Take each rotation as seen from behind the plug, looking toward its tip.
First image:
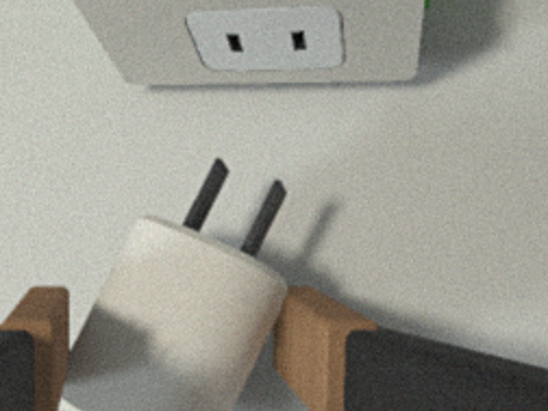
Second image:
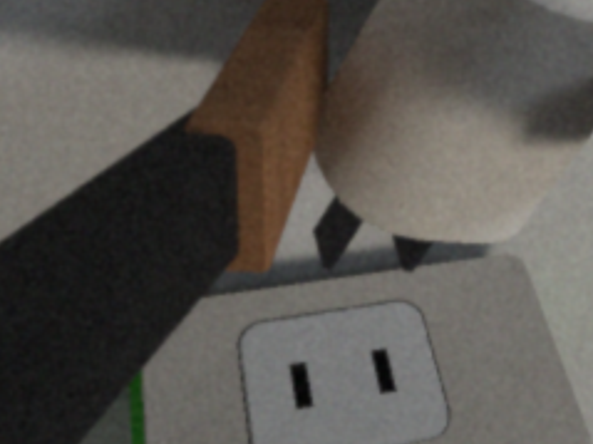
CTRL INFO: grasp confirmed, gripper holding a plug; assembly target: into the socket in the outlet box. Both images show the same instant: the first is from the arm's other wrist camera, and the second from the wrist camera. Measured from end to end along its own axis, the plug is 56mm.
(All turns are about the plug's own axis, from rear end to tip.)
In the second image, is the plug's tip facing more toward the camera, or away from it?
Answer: Away
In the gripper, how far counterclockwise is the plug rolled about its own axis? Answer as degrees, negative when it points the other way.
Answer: 24
